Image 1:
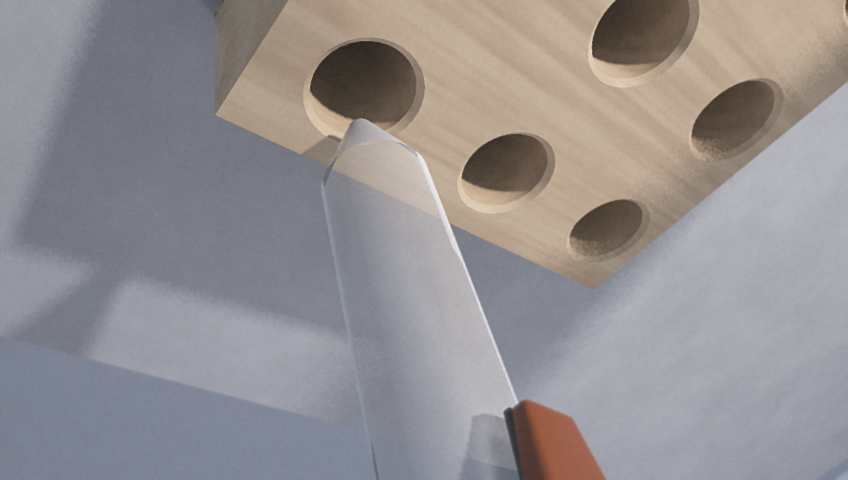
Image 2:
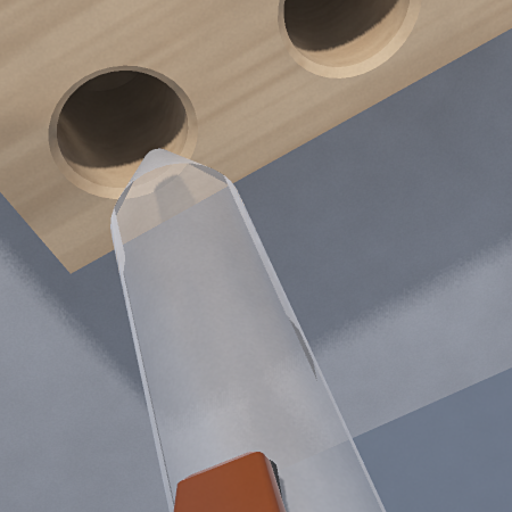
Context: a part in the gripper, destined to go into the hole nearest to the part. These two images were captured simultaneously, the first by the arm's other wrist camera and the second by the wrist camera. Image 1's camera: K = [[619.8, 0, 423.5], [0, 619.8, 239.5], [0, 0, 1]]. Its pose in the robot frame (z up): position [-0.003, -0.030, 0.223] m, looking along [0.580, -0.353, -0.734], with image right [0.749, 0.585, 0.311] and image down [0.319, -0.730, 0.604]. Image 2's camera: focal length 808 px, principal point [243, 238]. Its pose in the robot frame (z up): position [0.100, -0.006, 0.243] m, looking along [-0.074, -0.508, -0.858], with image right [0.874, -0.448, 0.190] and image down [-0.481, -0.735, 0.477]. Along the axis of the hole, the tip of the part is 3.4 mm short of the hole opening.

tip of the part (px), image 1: [360, 129]
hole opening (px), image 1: [365, 95]
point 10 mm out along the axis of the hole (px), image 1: [371, 114]
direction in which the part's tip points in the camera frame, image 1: [-0.23, -0.69, 0.68]
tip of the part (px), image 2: [158, 161]
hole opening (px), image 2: [124, 135]
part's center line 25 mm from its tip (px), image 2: [177, 219]
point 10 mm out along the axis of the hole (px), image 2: [130, 156]
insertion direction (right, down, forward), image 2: [-0.25, -0.57, 0.78]
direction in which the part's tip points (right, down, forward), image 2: [-0.25, -0.57, 0.78]
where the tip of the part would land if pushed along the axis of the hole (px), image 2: [155, 155]
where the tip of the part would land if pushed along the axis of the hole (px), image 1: [358, 122]

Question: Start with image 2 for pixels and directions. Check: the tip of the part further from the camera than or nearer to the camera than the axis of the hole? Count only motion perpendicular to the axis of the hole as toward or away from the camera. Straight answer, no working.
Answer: further

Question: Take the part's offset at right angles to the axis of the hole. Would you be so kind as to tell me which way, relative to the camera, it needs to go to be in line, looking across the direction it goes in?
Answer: Toward the camera
